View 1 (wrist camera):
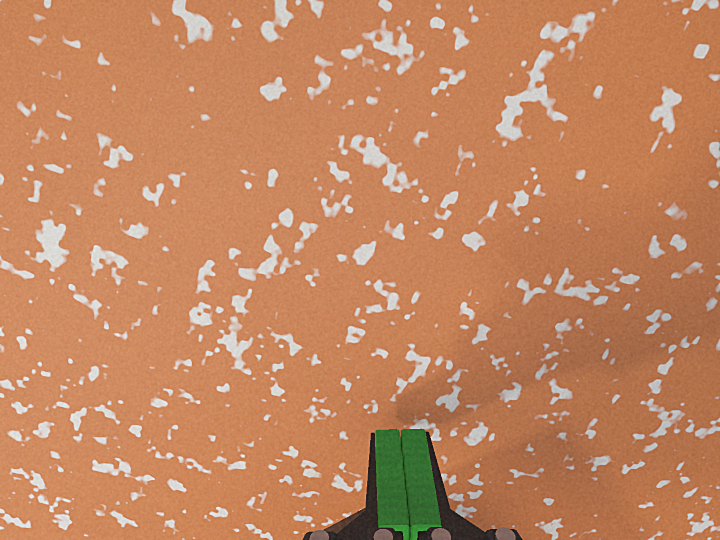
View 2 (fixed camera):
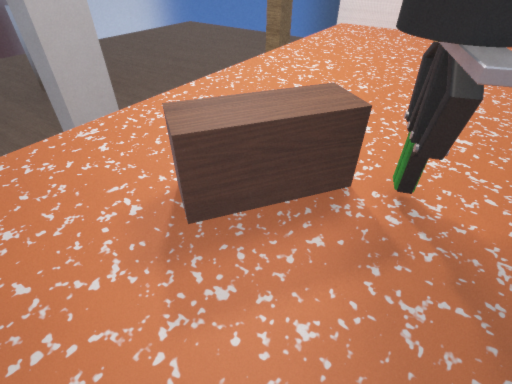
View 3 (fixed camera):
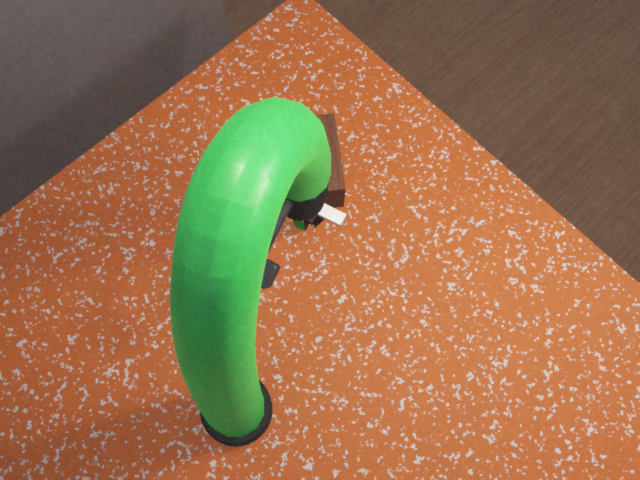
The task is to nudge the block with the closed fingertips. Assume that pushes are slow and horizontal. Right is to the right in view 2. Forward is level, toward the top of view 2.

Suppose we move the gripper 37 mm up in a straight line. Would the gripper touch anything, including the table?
No.
